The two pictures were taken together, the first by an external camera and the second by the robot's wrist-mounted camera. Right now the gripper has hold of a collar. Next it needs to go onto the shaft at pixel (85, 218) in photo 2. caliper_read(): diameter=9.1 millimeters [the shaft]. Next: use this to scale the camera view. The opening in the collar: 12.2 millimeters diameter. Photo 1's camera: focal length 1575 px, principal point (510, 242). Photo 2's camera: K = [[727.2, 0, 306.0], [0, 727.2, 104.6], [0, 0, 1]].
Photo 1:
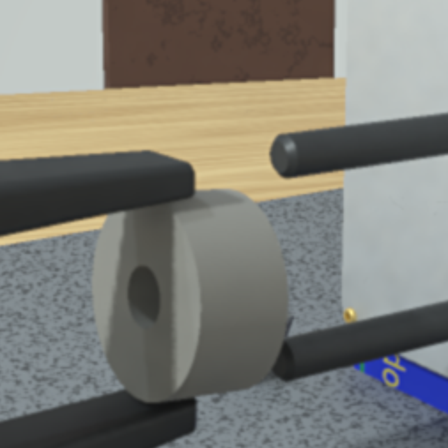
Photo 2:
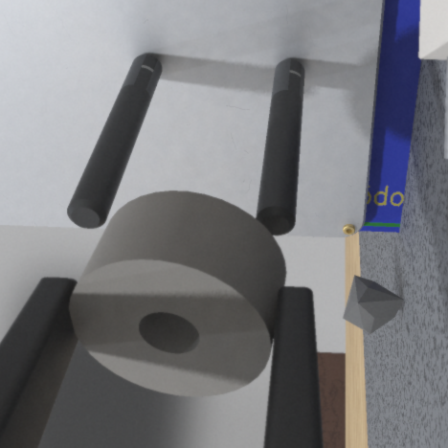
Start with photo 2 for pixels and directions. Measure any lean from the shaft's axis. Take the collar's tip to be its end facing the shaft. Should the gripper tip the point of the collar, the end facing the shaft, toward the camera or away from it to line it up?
Away from it

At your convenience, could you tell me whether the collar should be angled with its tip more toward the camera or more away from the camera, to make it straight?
Away

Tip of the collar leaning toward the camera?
Yes

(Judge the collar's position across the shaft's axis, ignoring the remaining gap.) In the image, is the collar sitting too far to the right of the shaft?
Yes

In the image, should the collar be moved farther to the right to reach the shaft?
No

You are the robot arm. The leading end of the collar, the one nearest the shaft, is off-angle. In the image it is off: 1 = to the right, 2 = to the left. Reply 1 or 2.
1

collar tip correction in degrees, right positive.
-6
